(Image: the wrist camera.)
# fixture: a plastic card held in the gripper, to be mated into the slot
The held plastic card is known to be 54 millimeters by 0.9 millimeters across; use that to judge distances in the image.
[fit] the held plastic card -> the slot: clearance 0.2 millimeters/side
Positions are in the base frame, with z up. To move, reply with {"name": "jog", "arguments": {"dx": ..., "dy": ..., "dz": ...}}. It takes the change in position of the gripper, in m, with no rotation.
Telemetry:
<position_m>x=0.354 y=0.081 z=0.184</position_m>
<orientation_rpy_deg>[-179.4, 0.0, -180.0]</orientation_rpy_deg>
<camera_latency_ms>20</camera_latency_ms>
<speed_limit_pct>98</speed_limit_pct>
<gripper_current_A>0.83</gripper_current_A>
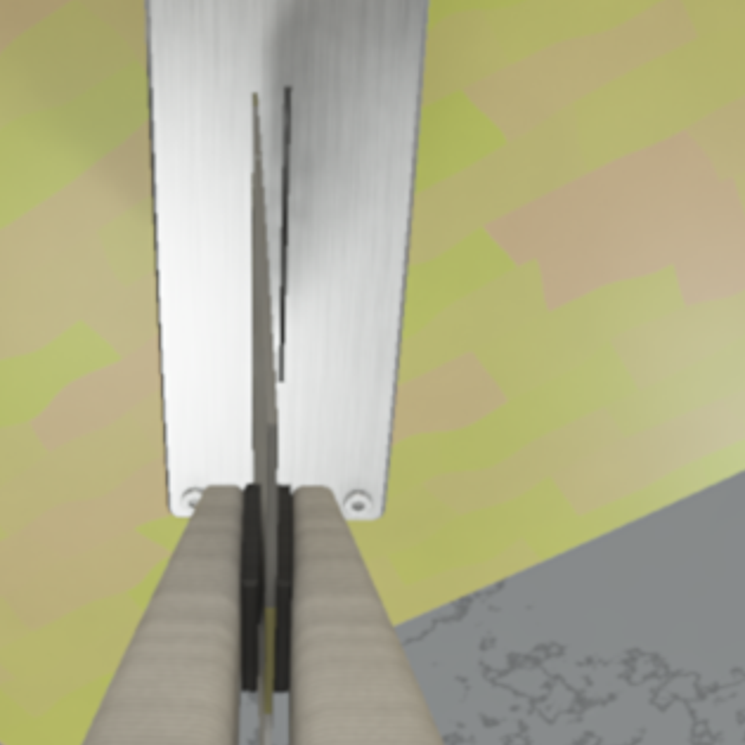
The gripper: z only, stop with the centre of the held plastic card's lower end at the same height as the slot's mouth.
{"name": "jog", "arguments": {"dx": 0.000, "dy": 0.000, "dz": -0.010}}
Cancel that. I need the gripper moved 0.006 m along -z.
{"name": "jog", "arguments": {"dx": 0.000, "dy": 0.000, "dz": -0.006}}
